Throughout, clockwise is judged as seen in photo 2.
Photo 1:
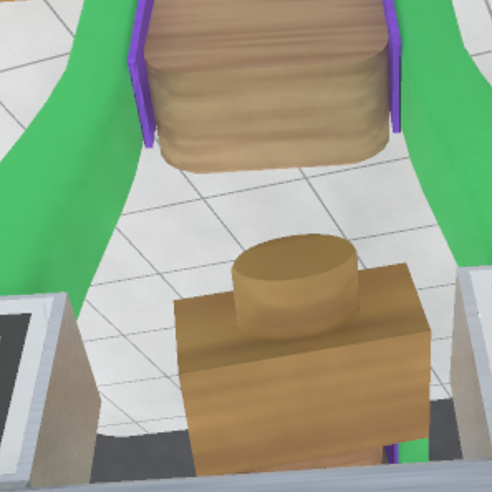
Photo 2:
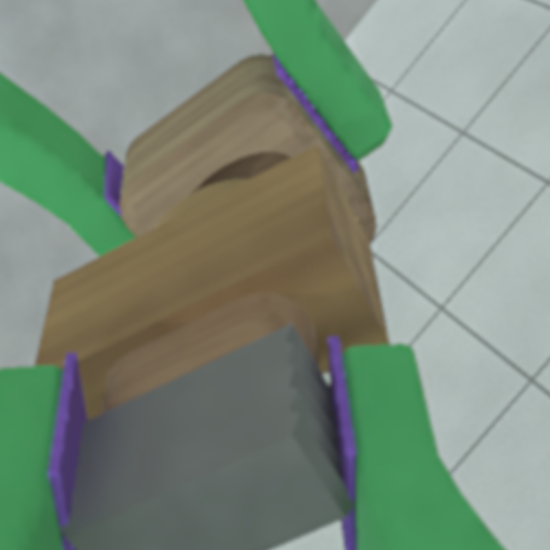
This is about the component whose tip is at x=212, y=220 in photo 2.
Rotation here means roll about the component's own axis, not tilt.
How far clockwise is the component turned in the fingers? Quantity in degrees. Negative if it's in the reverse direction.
-25
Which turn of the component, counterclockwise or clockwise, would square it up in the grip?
Clockwise
